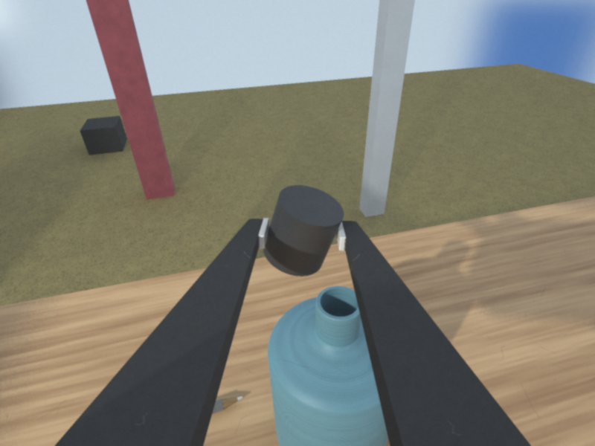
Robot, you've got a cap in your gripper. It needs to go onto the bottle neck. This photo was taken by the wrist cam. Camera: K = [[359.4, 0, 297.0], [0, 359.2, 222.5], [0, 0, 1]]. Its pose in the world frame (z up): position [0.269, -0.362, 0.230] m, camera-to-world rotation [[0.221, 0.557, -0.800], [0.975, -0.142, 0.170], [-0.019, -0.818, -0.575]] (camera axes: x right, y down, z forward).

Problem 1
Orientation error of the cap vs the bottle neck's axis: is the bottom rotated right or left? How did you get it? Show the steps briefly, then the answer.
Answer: Bottom at (293, 254)
20 mm back along its center line: (307, 215)
If it were straight, that would be at (291, 213)
The difference has a component of 15.6 px right
At about 2.64 px/mm, that's 15.6 / 2.64 = 5.9 mm
Its top leans asin(5.9 / 20) = 17° that way, so its bottom points left
Answer: Left

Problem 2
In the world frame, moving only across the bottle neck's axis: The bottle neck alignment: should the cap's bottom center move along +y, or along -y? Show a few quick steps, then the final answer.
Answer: Move right ≈ 20.1 mm, along [0.28, 0.96, 0.00]
Move farther from the camera ≈ -0.6 mm, along [-0.96, 0.28, 0.00]
y: 20.1 × 0.96 + -0.6 × 0.28 = 19.1 mm
Answer: +y

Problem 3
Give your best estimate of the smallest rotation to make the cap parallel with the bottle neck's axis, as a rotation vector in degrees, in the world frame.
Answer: [16, -5, 0]

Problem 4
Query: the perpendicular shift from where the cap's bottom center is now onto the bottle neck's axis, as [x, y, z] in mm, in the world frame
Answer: [6.1, 19.1, 0.0]

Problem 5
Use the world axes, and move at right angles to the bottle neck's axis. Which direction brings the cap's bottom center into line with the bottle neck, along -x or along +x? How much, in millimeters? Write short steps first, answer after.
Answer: Move right ≈ 20.1 mm, along [0.28, 0.96, 0.00]
Move farther from the camera ≈ -0.6 mm, along [-0.96, 0.28, 0.00]
x: 20.1 × 0.28 + -0.6 × -0.96 = 6.2 mm
Answer: 6.2 mm +x

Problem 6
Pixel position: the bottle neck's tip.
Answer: (339, 301)

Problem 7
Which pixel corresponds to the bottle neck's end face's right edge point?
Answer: (361, 302)

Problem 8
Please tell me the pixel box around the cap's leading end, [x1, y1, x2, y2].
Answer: [263, 234, 322, 276]

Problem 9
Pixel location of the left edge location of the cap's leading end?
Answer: (263, 246)

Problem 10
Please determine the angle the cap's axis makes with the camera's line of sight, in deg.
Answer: 50

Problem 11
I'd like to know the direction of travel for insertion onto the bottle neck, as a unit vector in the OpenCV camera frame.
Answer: [0.02, 0.82, 0.57]

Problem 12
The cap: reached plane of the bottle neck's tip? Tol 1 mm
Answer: No

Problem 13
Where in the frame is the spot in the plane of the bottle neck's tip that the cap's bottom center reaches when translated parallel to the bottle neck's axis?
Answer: (294, 299)
